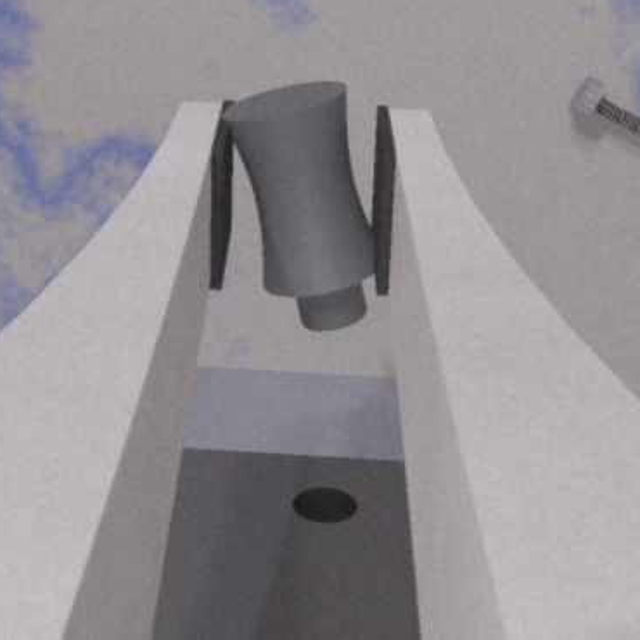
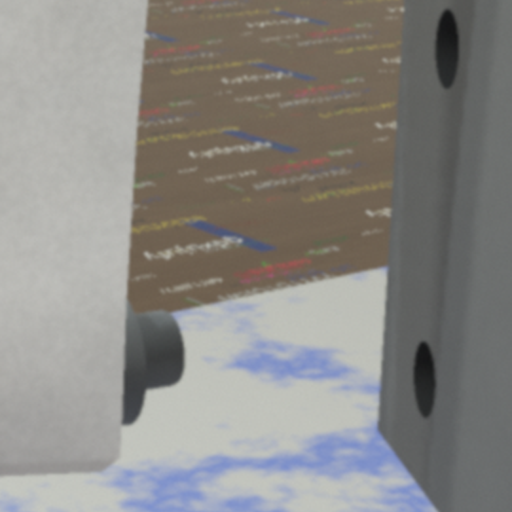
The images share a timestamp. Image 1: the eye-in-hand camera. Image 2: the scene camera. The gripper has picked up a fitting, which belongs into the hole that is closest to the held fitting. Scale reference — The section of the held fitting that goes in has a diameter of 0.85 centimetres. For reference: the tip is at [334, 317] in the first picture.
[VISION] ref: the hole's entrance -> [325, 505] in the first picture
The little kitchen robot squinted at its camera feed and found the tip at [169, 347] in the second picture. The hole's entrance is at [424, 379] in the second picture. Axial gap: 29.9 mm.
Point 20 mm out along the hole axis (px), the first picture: [330, 371]
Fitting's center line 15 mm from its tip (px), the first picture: [308, 206]
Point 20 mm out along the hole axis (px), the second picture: [255, 385]
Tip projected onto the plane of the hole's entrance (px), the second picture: [426, 340]
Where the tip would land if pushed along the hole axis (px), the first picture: [325, 524]
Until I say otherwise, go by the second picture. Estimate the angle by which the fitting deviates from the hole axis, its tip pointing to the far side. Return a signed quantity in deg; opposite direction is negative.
13
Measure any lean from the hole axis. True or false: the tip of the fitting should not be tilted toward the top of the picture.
True
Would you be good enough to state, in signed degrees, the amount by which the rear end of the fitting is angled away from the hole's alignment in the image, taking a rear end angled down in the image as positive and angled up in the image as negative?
+7°
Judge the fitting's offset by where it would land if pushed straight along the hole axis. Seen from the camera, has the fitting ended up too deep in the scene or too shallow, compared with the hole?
Too shallow
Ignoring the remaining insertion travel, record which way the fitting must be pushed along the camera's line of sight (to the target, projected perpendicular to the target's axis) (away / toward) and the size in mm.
Away, 1.3 mm
